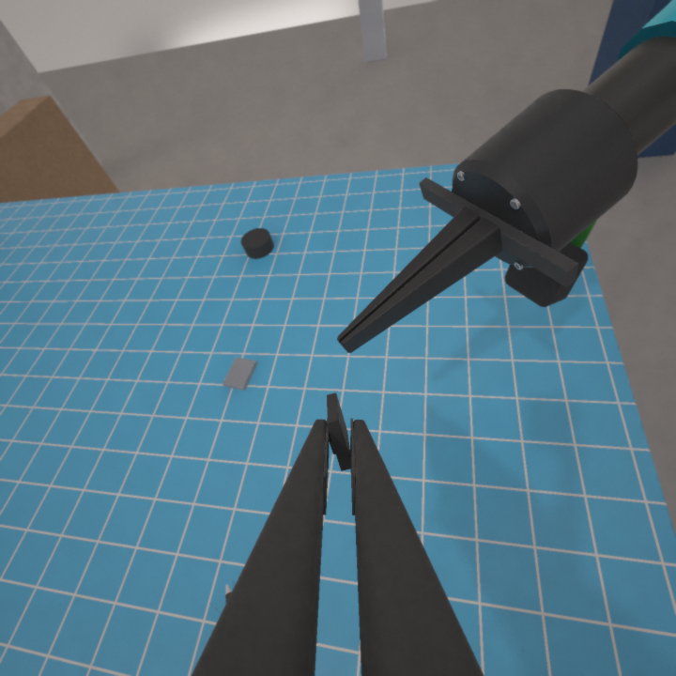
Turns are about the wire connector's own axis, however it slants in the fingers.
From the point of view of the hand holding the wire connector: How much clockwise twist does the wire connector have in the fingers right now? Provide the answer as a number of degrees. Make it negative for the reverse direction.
-15
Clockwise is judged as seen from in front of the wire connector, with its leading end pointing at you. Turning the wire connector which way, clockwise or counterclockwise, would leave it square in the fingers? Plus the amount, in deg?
15 deg counterclockwise
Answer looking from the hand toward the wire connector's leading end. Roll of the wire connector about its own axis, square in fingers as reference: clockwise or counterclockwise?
counterclockwise
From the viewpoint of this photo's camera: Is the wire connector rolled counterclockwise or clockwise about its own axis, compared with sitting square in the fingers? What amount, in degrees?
15 deg counterclockwise
